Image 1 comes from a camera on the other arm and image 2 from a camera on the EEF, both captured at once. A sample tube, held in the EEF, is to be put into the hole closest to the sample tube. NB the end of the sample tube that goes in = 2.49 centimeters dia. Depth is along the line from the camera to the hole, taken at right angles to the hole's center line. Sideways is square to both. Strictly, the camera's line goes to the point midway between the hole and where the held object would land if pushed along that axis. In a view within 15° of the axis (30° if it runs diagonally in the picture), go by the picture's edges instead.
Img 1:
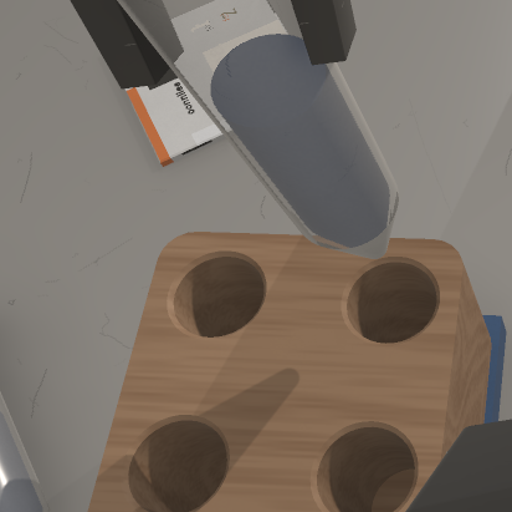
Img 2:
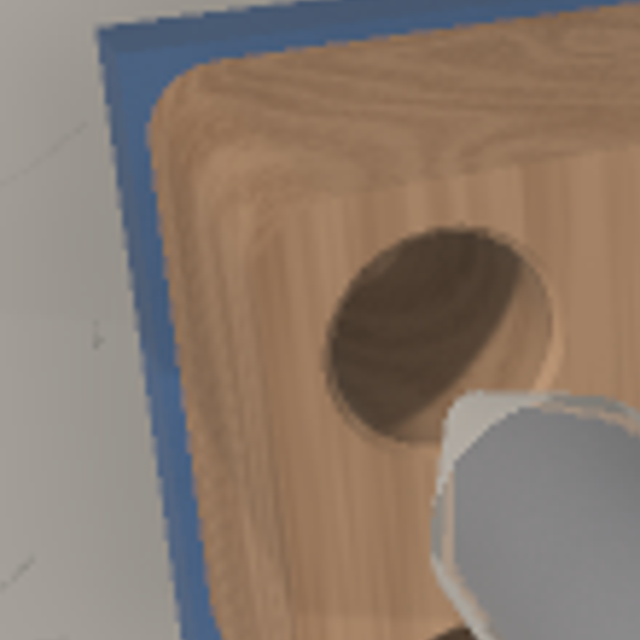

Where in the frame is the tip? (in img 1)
x=375, y=248
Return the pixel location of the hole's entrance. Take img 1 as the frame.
x=390, y=300
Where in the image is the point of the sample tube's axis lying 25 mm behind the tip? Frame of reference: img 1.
x=342, y=195
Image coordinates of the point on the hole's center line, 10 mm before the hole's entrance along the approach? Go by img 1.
x=381, y=284
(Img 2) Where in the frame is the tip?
x=475, y=419
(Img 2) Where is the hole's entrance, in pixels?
x=448, y=344
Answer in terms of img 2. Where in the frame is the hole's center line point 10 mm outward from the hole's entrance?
x=477, y=377
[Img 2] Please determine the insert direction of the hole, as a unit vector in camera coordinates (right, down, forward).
[-0.47, -0.32, 0.83]
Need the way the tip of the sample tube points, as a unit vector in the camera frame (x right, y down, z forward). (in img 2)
[-0.48, -0.33, 0.81]
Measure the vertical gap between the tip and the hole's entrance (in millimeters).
22
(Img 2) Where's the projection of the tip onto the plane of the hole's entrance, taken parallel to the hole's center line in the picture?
x=410, y=342
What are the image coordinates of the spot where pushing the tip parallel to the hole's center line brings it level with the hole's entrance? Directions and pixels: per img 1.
x=397, y=286
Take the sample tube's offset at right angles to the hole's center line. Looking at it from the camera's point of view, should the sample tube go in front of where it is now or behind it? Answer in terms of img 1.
front
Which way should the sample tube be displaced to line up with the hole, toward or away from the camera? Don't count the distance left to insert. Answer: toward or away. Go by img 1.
toward
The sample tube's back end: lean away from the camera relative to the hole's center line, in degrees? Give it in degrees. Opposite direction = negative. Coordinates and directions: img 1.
0
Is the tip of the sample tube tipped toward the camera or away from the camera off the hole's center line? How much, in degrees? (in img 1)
0 degrees
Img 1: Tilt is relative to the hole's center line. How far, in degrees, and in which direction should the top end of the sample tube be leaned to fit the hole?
2° to the right
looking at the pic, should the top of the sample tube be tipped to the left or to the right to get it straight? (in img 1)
right
